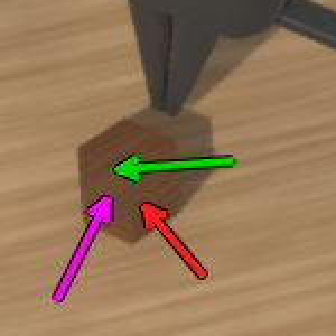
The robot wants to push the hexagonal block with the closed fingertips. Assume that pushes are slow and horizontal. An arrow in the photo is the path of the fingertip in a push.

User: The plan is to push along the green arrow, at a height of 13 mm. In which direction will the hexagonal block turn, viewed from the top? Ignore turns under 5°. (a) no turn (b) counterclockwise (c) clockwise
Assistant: b
